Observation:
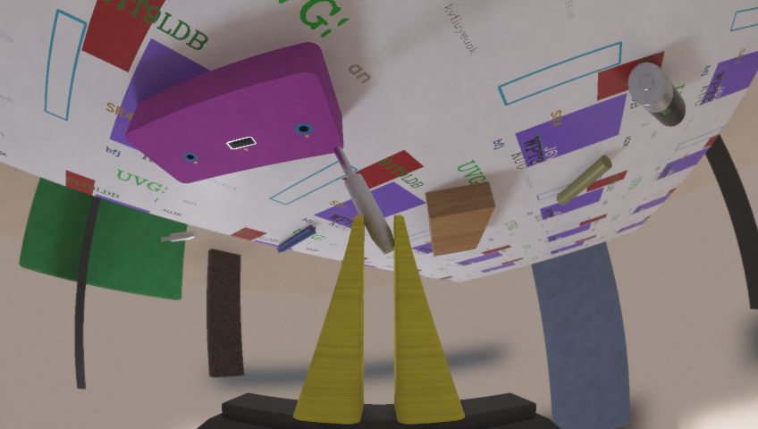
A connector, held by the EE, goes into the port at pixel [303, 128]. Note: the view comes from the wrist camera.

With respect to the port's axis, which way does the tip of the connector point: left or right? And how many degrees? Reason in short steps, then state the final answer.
Tip at [337, 148]
50 mm back along its center line: [387, 246]
If it were straight, that would be at [343, 259]
The difference has a component of 44.0 px right
At about 2.63 px/mm, that's 44.0 / 2.63 = 16.7 mm
Its rear end leans asin(16.7 / 50) = 20° that way, so its tip points left
Answer: left, 20°
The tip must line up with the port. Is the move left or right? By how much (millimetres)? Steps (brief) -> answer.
Tip at [337, 148], port at [303, 128]
Gap along the axis ≈ 6.3 mm
Pushed straight in, it lands at [336, 137]
Its miss has a component of 33.0 px right
Scale that way ≈ 2.23 px/mm
Offset = 33.0 / 2.23 = 14.8 mm
Answer: left, 14.8 mm
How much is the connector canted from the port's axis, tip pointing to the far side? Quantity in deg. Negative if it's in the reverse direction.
+4
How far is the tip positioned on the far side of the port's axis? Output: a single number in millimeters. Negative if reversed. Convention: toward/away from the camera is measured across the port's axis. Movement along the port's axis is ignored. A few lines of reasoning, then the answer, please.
Tip at [337, 148], port at [303, 128]
Gap along the axis ≈ 6.3 mm
Pushed straight in, it lands at [336, 137]
Its miss has a component of 9.3 px to the far side
Scale that way ≈ 1.38 px/mm
Offset = 9.3 / 1.38 = 6.7 mm
Answer: +6.7
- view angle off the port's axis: 51°
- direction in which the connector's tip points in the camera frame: [-0.44, -0.83, 0.35]
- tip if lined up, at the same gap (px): [303, 140]
